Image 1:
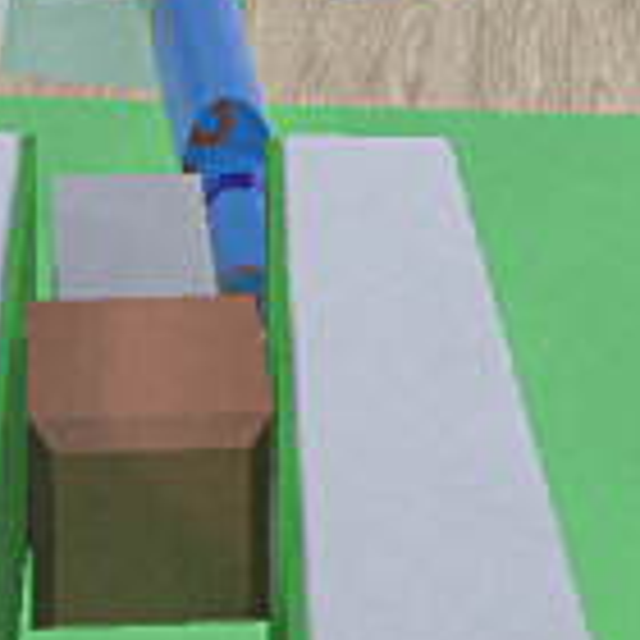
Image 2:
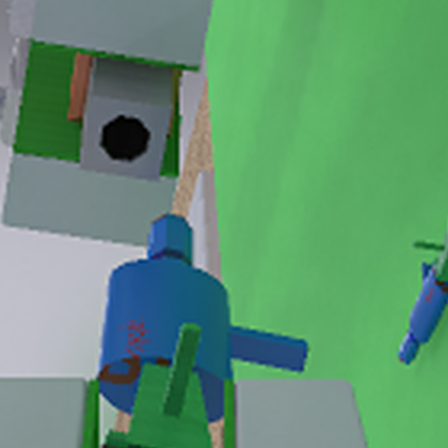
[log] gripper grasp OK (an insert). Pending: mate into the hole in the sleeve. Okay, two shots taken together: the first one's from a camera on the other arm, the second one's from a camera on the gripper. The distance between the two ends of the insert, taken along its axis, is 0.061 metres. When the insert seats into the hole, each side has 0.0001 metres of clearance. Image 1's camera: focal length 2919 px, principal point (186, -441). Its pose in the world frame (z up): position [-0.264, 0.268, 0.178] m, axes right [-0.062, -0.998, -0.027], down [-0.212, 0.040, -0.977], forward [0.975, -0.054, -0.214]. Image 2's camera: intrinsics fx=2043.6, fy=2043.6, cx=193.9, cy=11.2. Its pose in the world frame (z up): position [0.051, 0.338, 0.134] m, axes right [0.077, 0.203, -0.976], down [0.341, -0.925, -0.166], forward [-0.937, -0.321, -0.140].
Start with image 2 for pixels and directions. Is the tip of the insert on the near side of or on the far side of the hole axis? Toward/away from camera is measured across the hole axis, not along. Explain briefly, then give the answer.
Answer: Image 2: tip at (171, 232), hole at (125, 138)
Image 1: tip at (258, 299), hole at (126, 240)
Let g be the gap along the axis, d the offset away from image 2's camera, and s the offset to the right in image 2
s ≈ 4.4 mm
In image 2 it looks 8.6 mm out along the axis: 0.39 g + 0.92 d - 0.03 s = 8.6
In image 1 it looks -3.7 mm out along the axis: 0.48 g - 0.2 d - 0.85 s = -3.7
Solving: g = 3.4 mm, d = 8.0 mm
Answer: far side
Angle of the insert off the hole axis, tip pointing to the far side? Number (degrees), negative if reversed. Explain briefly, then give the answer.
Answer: Tip at (171, 232)
30 mm back along its center line: (165, 381)
If it were straight, that would be at (173, 396)
The difference has a component of 15.2 px to the near side
At about 11.15 px/mm, that's 15.2 / 11.15 = 1.4 mm
Its back end leans asin(1.4 / 30) = 3° that way, so its tip points to the far side
Answer: 3
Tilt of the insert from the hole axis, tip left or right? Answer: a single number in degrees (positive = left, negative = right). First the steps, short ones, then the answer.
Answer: Tip at (171, 232)
30 mm back along its center line: (165, 381)
If it were straight, that would be at (173, 396)
The difference has a component of 7.8 px left
At about 12.63 px/mm, that's 7.8 / 12.63 = 0.6 mm
Its back end leans asin(0.6 / 30) = 1° that way, so its tip points right
Answer: -1
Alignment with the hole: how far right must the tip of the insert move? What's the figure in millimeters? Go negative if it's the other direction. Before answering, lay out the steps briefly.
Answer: Tip at (171, 232), hole at (125, 138)
Gap along the axis ≈ 3.4 mm
Pushed straight in, it lands at (170, 217)
Its miss has a component of 46.4 px right
Scale that way ≈ 10.64 px/mm
Offset = 46.4 / 10.64 = 4.4 mm
Answer: -4.4
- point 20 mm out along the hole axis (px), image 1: (111, 70)
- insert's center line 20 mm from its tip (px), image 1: (215, 120)
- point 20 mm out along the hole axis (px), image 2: (121, 231)
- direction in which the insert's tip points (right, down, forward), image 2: [0.00, -0.29, 0.96]
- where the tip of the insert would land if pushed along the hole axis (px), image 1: (264, 332)
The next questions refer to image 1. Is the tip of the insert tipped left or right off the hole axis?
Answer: right
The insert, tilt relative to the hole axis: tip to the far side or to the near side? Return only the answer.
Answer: far side
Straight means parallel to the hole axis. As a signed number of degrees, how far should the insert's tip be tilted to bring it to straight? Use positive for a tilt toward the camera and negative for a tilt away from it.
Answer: +2°
